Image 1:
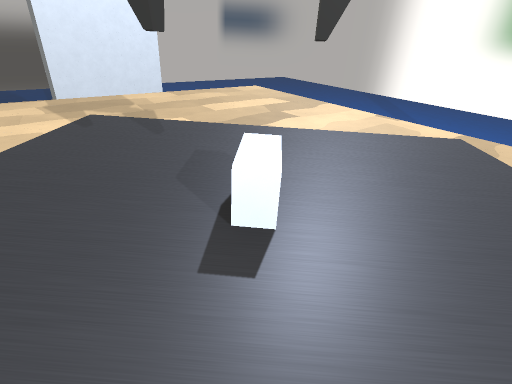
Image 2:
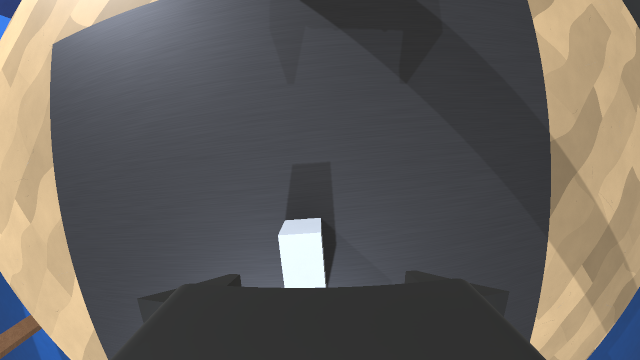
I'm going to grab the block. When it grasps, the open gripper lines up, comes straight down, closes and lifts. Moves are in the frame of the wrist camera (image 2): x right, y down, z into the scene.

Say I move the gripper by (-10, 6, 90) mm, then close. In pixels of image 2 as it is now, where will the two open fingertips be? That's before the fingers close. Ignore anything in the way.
(258, 253) and (358, 251)

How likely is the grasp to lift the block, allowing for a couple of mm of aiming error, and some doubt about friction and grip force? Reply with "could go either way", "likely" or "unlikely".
likely

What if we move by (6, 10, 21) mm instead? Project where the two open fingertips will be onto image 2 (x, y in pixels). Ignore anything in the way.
(263, 291) and (403, 287)

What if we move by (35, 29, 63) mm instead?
(318, 296) and (426, 290)

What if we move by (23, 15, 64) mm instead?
(299, 276) and (410, 271)

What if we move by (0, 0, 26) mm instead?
(253, 270) and (391, 267)
